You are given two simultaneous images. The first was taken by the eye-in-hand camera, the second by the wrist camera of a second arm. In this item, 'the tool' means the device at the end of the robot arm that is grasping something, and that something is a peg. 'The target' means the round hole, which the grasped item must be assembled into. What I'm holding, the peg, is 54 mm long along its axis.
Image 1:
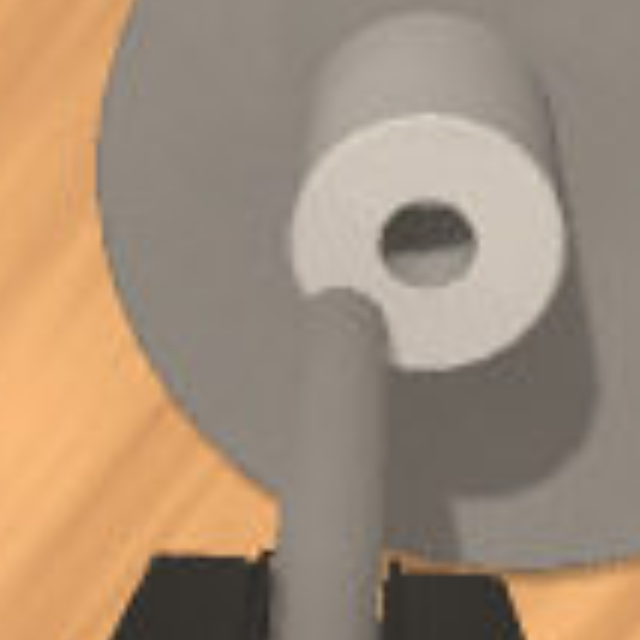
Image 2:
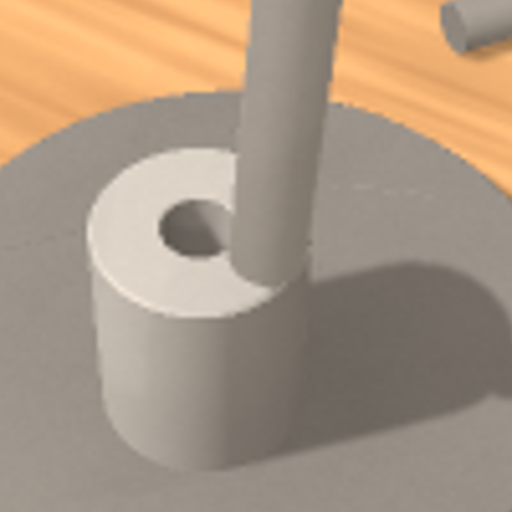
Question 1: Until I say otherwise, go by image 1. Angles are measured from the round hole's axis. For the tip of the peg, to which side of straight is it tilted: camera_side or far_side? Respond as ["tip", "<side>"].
["tip", "camera_side"]

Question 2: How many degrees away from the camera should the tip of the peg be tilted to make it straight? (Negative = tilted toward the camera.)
3°

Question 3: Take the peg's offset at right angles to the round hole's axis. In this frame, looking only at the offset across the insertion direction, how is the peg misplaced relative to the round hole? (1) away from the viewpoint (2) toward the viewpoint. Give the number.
1

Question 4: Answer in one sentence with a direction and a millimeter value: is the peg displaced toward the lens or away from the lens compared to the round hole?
It is displaced 5.7 mm away from the lens.

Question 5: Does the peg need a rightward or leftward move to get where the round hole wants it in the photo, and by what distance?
Rightward, 6.2 mm

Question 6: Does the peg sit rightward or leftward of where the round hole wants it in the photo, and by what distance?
Leftward, 6.2 mm
